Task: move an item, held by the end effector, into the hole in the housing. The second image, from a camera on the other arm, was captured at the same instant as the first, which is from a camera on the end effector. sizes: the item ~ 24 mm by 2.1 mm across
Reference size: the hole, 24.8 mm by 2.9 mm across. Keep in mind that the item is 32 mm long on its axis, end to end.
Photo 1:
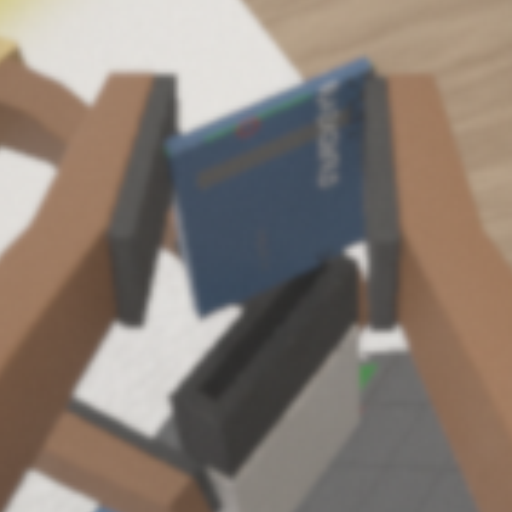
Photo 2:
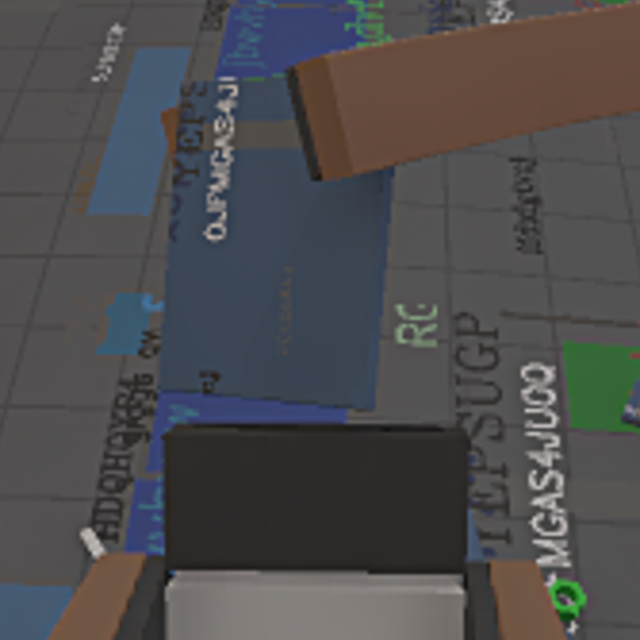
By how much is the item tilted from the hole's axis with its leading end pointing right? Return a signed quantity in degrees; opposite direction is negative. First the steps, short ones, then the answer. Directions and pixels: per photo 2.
Leading end at (261, 399)
30 mm back along its center line: (285, 96)
If it were straight, that would be at (265, 93)
The difference has a component of 20.1 px right
At about 10.31 px/mm, that's 20.1 / 10.31 = 1.9 mm
Its back end leans asin(1.9 / 30) = 4° that way, so its leading end points left
Final answer: -4
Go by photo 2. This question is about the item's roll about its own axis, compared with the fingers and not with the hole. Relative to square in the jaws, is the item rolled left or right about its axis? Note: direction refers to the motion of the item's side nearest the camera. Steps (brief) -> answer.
Across its leading end, its midline runs from (163, 390) to (369, 410)
Square in the fingers, that would run from (209, 390) to (322, 410)
So it's rolled about 30° right
Final answer: Right
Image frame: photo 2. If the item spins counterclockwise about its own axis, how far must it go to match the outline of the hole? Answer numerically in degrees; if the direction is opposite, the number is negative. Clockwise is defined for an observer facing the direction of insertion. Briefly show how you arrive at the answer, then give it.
Across its leading end, its midline runs from (163, 390) to (369, 410)
Matched to the hole, that would run from (141, 391) to (382, 408)
So it's rolled about 27° clockwise
Final answer: 27
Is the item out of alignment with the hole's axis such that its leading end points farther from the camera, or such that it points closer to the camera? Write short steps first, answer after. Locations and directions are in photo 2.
If it were straight, the item would be seen about 84° from end-on
It's seen about 87° from end-on
Its back end leans 87 - 84 = 3° farther from the camera, so its leading end points closer to the camera
Final answer: Closer
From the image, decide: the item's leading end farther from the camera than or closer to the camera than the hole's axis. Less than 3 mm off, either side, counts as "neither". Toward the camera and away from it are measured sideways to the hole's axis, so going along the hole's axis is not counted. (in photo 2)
neither
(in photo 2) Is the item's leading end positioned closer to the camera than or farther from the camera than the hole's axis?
Closer
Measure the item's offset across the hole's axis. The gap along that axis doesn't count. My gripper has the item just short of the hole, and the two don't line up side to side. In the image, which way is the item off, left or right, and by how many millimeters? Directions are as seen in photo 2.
Left, 5.6 mm
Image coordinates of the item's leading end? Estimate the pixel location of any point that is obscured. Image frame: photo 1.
(281, 275)
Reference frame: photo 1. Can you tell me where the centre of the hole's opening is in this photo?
(266, 323)
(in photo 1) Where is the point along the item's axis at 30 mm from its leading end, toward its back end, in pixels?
(271, 115)
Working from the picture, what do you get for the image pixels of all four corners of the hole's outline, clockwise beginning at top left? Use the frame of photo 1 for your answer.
(312, 253), (331, 262), (216, 401), (197, 389)
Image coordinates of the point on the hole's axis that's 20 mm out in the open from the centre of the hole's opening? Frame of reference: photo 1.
(255, 218)
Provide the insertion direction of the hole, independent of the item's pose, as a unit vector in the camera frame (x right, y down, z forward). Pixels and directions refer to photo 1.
[-0.01, 0.72, 0.70]
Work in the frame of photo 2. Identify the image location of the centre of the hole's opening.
(317, 427)
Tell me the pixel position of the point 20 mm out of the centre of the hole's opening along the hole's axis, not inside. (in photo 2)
(320, 225)
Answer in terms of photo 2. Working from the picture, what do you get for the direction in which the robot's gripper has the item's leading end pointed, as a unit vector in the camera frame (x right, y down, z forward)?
[-0.08, 0.97, 0.22]
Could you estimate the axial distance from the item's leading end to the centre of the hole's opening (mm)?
2.9 mm
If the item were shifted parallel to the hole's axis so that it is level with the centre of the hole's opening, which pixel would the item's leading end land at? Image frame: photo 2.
(261, 428)
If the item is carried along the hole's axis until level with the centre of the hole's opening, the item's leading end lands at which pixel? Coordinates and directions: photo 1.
(283, 289)
